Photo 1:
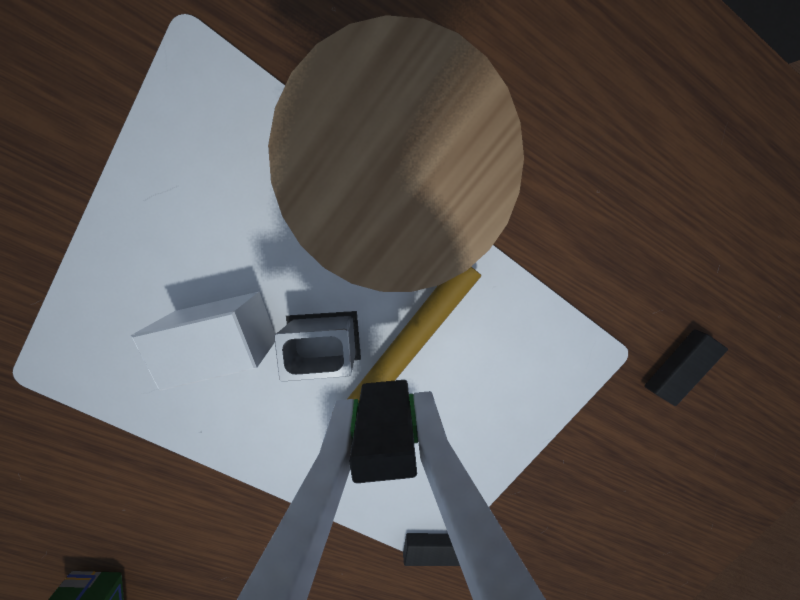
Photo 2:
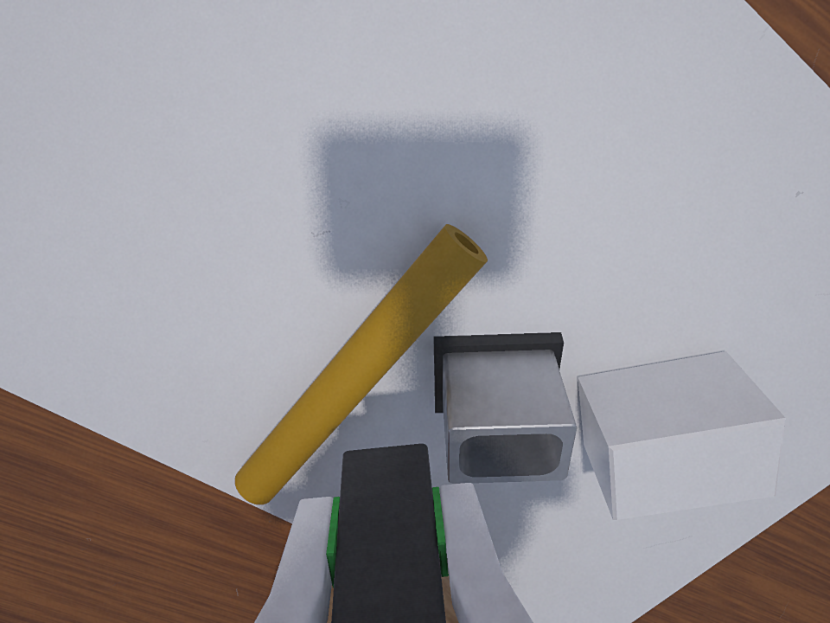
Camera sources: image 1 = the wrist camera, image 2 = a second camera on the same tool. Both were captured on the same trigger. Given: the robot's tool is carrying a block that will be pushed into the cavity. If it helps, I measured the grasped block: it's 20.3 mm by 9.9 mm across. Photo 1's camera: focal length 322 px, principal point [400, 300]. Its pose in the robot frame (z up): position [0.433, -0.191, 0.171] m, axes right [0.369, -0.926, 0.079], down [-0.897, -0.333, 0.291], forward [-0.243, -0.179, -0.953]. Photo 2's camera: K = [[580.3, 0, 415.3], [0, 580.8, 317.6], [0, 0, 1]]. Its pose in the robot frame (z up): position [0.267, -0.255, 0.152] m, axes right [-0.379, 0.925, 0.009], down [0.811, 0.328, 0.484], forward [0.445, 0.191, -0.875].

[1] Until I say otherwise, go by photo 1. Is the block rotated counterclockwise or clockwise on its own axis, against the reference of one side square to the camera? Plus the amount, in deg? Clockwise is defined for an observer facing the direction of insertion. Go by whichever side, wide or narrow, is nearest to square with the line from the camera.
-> counterclockwise, 7°
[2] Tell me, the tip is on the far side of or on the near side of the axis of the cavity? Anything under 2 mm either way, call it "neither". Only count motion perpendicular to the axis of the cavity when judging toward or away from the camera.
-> far side
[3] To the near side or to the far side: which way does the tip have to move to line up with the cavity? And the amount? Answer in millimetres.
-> near side, 5 mm
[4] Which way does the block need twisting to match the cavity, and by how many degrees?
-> Clockwise, 3°
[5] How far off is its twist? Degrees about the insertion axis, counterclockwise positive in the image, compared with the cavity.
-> +3
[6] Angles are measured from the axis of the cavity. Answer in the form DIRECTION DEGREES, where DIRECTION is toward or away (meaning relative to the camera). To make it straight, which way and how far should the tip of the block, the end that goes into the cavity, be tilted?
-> away 6
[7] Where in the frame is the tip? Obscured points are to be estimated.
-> [385, 390]
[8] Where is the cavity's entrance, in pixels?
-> [313, 355]
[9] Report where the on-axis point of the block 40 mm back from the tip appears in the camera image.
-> [383, 454]
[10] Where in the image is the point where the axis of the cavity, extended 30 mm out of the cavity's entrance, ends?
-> [297, 381]
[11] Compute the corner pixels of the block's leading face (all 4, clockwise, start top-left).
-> [363, 384], [405, 379], [407, 396], [365, 401]
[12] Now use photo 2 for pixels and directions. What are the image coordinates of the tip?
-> [386, 459]
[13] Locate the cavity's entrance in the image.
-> [510, 456]
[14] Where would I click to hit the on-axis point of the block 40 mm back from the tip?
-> [389, 619]
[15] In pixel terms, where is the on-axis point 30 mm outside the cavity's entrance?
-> [528, 559]
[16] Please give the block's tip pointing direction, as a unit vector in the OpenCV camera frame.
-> [-0.06, -0.52, 0.85]
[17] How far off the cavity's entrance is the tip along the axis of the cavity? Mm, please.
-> 12 mm
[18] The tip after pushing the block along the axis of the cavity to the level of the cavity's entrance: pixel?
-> [388, 422]
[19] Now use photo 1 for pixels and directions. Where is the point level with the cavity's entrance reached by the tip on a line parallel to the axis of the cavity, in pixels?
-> [384, 380]
